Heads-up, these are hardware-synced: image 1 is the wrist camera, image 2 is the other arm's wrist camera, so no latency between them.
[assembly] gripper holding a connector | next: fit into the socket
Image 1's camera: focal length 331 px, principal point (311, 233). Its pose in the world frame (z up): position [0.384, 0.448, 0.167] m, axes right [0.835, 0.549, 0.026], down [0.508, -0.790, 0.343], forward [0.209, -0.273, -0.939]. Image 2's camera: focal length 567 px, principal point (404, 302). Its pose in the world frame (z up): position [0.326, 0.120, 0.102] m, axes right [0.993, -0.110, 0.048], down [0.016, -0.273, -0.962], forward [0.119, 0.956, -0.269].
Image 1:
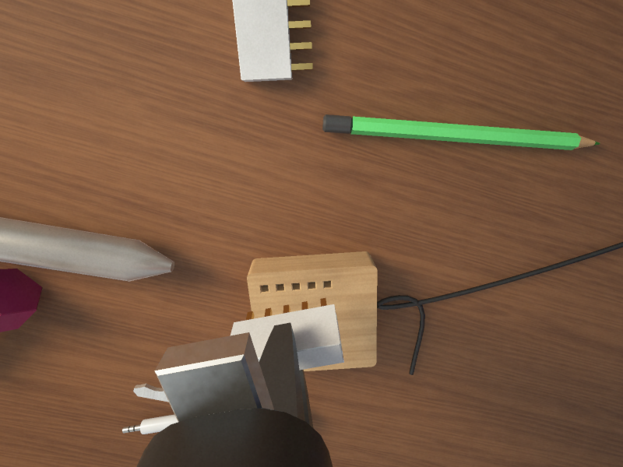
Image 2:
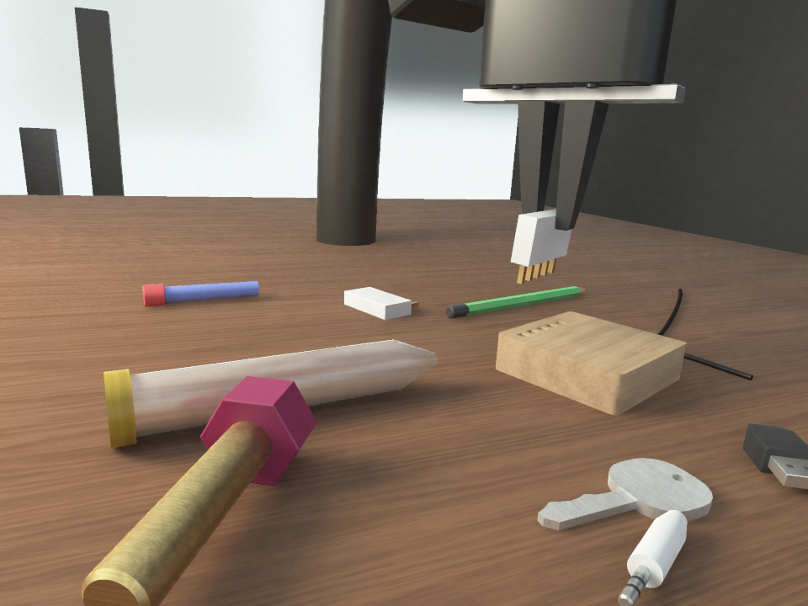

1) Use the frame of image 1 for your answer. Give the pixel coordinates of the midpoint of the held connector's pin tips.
(286, 307)
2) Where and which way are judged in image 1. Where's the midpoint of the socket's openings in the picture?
(296, 286)
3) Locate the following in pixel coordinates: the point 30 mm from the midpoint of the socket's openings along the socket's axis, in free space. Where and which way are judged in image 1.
(295, 322)
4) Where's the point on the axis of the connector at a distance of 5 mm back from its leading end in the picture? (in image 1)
(286, 314)
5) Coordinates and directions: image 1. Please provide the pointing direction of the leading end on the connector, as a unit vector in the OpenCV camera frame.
[-0.03, -0.42, 0.91]
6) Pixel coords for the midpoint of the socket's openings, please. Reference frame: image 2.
(541, 328)
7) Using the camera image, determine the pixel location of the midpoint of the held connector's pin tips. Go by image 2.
(536, 277)
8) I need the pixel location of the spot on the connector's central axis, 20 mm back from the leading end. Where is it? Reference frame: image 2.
(543, 236)
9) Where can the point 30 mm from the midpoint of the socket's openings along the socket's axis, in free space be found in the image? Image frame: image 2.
(549, 269)
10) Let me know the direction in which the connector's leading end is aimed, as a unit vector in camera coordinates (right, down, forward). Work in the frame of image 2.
[-0.11, 0.94, 0.33]
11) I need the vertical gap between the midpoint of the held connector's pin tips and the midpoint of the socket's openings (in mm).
25.3
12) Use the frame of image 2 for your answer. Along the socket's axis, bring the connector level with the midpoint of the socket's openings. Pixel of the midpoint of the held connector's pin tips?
(530, 327)
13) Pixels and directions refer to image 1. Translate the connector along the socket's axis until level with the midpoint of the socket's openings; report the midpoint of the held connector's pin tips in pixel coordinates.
(289, 279)
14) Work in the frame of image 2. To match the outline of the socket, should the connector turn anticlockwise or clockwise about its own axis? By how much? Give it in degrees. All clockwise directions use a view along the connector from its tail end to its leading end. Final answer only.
8° clockwise
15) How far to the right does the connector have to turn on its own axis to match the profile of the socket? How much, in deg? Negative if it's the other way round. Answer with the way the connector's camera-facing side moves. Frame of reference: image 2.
-8
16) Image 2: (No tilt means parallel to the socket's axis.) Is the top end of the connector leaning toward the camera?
Yes
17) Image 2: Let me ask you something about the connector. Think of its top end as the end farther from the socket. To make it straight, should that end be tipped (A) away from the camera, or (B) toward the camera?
A
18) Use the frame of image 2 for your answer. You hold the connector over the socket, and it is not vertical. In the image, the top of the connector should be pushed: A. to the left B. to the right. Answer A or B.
A
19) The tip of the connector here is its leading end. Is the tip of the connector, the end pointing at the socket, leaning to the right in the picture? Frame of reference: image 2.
No
